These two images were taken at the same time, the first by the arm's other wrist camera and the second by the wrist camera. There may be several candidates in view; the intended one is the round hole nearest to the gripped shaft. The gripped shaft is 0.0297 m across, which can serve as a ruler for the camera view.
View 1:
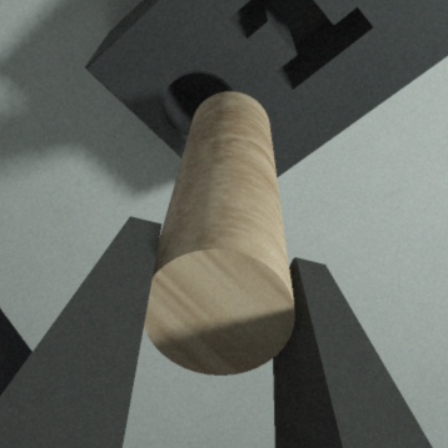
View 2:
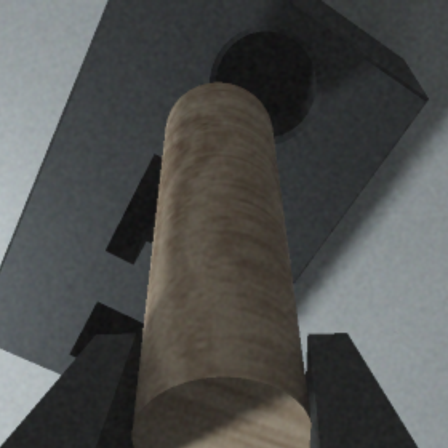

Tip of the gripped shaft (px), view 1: (230, 129)
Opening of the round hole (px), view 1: (197, 108)
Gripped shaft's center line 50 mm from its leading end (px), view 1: (226, 185)
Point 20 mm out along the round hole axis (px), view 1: (194, 129)
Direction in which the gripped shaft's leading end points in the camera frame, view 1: [0.04, -0.35, 0.94]
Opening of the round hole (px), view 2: (265, 88)
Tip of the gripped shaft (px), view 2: (219, 136)
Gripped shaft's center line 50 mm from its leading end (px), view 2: (220, 239)
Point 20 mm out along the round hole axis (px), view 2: (265, 109)
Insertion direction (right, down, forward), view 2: [0.01, -0.63, 0.78]
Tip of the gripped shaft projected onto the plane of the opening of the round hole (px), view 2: (223, 110)
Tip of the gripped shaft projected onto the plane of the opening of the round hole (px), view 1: (231, 103)

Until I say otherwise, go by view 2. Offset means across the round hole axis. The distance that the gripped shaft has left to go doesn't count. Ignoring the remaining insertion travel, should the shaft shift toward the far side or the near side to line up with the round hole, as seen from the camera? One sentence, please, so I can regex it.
It should shift toward the near side.

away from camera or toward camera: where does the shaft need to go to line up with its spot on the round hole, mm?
toward camera, 7.7 mm

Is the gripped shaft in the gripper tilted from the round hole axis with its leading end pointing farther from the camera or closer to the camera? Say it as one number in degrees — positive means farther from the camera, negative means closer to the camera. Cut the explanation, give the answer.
-7

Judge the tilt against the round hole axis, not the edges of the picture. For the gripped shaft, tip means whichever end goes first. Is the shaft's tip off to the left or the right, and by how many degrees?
The left, 4°

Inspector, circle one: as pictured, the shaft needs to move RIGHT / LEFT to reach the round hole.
Right

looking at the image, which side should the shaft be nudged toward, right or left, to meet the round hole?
right

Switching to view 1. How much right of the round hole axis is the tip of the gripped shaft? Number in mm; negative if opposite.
13.8
